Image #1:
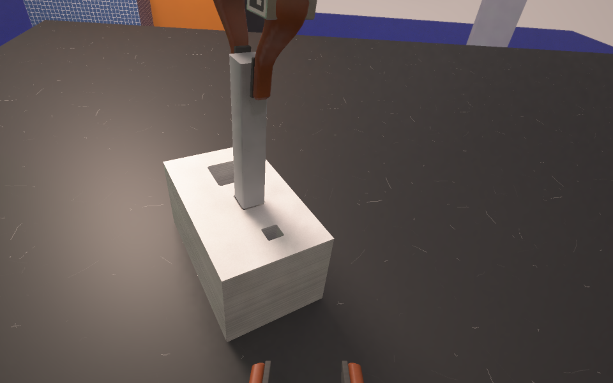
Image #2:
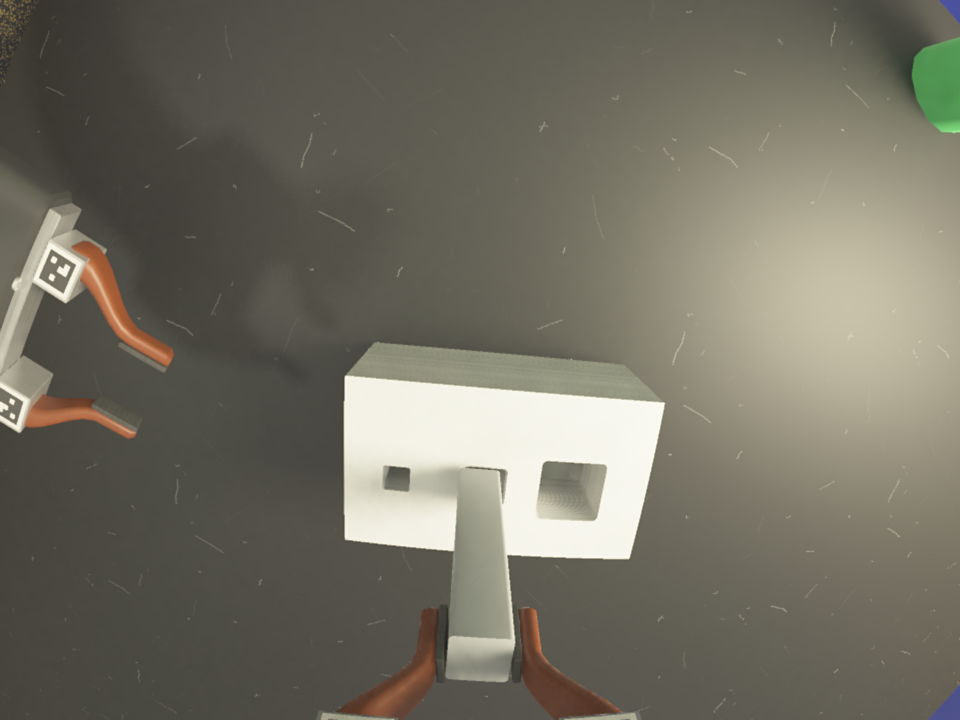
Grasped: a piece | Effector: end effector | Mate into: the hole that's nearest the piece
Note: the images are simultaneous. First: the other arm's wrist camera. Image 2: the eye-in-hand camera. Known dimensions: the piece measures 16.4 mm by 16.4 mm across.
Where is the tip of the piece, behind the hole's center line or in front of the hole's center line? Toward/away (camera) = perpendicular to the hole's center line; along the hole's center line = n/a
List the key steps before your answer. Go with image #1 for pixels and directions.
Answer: Image #1: leading end at [249, 198], hole at [249, 199]
Image #2: leading end at [477, 486], hole at [484, 486]
Let g be the gap along the axis, d the offset away from image #1's camera, and s the offset to the right in image #1
s ≈ 0.0 mm
In image #1 it looks 0.3 mm out along the axis: 0.77 g + 0.64 d = 0.3
In image #2 it looks -2.6 mm across the axis (right is positive): 0.86 d - 0.51 s = -2.6
Solving: g = 2.9 mm, d = -3.0 mm
=> In front
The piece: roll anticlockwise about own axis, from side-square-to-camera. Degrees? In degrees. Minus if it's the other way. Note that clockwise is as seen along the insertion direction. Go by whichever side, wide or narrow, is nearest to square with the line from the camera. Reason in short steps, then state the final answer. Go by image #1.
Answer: Across its leading end, its midline runs from [238, 202] to [260, 195]
Square to the camera, that would run from [237, 199] to [261, 198]
So it's rolled about 24° anticlockwise
=> 24
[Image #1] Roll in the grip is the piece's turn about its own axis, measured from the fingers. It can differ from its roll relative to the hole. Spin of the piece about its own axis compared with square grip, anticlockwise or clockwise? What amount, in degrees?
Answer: 5 degrees clockwise
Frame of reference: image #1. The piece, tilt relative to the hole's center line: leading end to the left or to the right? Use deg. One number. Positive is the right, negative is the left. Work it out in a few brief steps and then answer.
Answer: Leading end at [249, 198]
50 mm back along its center line: [249, 137]
If it were straight, that would be at [249, 137]
The difference has a component of 0.0 px to the right
At about 1.62 px/mm, that's 0.0 / 1.62 = 0.0 mm
Its back end leans asin(0.0 / 50) = 0° that way
=> 0
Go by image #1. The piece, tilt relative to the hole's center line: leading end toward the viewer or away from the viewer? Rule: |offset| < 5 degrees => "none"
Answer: none
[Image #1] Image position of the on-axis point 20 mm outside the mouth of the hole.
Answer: [249, 177]
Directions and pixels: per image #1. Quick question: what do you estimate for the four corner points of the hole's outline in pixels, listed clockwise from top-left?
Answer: [234, 195], [255, 189], [264, 203], [243, 209]
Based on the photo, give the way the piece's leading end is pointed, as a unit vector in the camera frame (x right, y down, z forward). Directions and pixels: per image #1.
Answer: [-0.09, 0.78, 0.61]
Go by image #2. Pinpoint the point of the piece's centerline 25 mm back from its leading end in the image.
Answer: [478, 517]
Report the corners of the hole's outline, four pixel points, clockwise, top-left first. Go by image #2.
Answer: [466, 467], [506, 470], [501, 505], [462, 502]
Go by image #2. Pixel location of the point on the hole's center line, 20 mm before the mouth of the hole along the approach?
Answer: [484, 509]
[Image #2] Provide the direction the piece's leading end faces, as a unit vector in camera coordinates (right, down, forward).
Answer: [0.00, -0.25, 0.97]
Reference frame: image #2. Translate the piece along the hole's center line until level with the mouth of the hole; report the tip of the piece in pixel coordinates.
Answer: [477, 483]
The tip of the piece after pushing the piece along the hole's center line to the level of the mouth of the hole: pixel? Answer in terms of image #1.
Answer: [249, 202]
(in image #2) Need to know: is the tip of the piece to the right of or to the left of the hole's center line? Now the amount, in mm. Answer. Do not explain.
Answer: 2.6 mm left
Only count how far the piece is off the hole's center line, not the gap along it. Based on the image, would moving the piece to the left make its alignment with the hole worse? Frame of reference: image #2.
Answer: Yes
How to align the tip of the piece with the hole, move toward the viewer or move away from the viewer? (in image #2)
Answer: Away
